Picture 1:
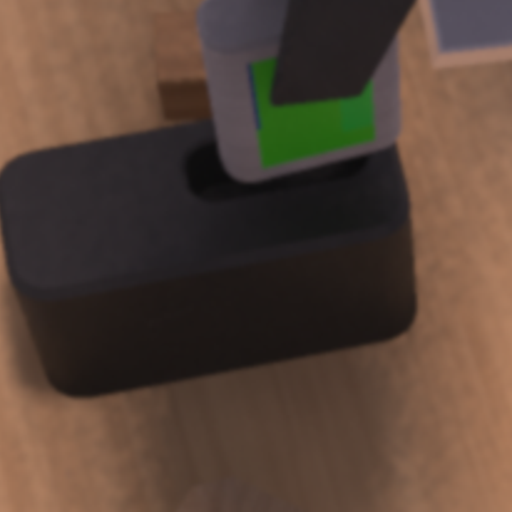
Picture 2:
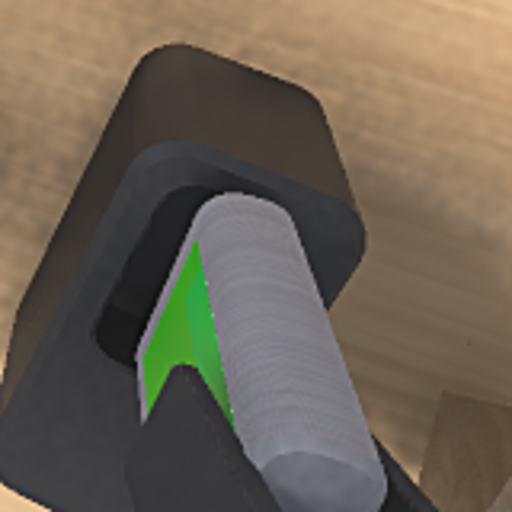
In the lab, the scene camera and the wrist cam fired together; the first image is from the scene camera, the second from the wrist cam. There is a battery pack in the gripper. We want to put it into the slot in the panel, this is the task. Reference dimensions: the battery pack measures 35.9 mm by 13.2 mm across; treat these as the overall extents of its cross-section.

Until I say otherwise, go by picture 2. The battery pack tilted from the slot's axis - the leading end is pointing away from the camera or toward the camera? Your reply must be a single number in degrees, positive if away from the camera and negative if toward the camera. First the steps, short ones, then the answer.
If it were straight, the battery pack would be seen about 35° from end-on
It's seen about 37° from end-on
Its tail end leans 37 - 35 = 2° away from the camera, so its leading end points toward the camera
=> -2
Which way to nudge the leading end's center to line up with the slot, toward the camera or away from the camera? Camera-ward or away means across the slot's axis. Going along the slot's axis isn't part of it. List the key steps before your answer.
Picture 2: leading end at (210, 292), slot at (170, 287)
Picture 1: leading end at (311, 139), slot at (276, 158)
Let g be the gap along the axis, d the offset away from picture 2's camera, and s the offset to the right in picture 2
s ≈ 5.6 mm
In picture 2 it looks 0.3 mm out along the axis: 0.57 g + 0.82 d - 0.02 s = 0.3
In picture 1 it looks 2.7 mm out along the axis: 0.57 g - 0.39 d - 0.72 s = 2.7
Solving: g = 8.2 mm, d = -5.2 mm
=> Away
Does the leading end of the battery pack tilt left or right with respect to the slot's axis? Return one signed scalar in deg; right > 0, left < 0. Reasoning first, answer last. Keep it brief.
Leading end at (210, 292)
20 mm back along its center line: (230, 388)
If it were straight, that would be at (217, 384)
The difference has a component of 12.6 px right
At about 8.44 px/mm, that's 12.6 / 8.44 = 1.5 mm
Its tail end leans asin(1.5 / 20) = 4° that way, so its leading end points left
=> -4
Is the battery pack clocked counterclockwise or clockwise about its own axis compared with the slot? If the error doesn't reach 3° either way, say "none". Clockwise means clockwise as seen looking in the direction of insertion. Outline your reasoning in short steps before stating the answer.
Across its leading end, its midline runs from (173, 281) to (248, 304)
Matched to the slot, that would run from (174, 278) to (246, 306)
So it's rolled about 5° counterclockwise
=> Counterclockwise
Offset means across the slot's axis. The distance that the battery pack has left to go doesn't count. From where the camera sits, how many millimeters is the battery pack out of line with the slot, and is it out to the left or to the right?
5.6 mm, to the right
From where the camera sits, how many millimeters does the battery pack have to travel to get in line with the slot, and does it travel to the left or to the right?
5.6 mm, to the left
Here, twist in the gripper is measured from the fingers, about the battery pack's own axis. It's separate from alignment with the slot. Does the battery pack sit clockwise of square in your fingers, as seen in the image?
No
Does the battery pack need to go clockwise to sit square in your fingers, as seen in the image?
Yes
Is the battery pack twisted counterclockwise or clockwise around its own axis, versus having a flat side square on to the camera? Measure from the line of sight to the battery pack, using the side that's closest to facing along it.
Clockwise
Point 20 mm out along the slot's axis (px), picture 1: (267, 98)
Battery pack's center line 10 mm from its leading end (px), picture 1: (308, 112)
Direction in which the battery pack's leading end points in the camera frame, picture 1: [-0.05, 0.32, 0.94]
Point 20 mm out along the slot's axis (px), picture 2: (172, 370)
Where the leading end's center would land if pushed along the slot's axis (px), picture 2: (208, 260)
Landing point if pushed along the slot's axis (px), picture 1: (314, 163)
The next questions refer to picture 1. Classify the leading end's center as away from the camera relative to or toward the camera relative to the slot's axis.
Toward
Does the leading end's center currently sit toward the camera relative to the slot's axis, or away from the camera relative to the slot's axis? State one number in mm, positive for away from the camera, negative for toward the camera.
-2.3
